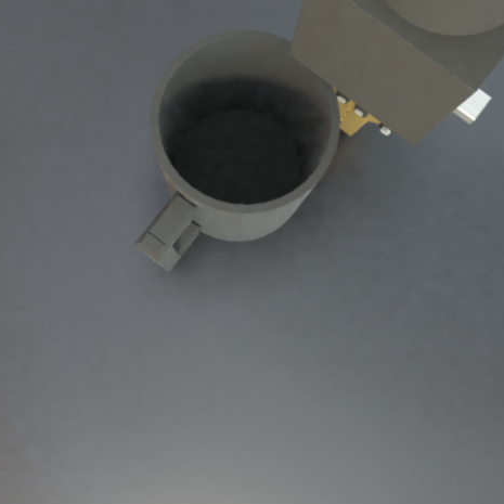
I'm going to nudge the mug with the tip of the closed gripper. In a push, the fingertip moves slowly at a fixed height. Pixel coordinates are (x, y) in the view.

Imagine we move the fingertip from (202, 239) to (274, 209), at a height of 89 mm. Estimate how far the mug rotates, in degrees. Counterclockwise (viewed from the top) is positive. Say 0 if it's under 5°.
28

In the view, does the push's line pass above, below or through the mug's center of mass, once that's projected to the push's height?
Below it

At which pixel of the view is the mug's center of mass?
(231, 163)

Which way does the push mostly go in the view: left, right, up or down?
right
